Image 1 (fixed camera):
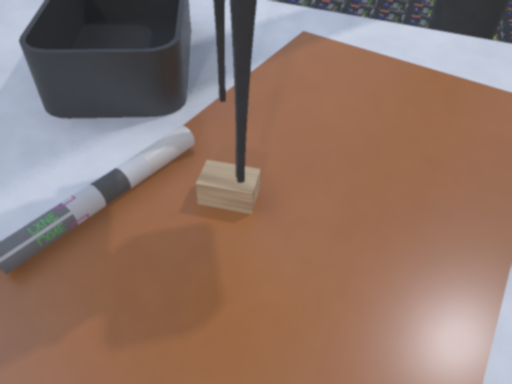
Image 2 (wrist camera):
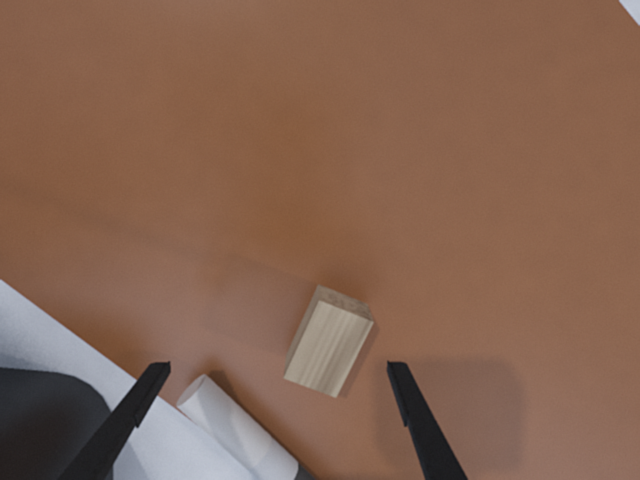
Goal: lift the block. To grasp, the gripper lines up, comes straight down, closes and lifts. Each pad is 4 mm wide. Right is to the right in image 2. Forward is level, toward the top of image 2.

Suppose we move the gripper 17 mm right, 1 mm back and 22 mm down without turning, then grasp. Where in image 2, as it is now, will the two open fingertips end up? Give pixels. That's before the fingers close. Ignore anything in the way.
(232, 339) and (420, 339)

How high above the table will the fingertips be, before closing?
14 mm

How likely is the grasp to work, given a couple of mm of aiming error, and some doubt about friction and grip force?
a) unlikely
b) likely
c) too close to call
b
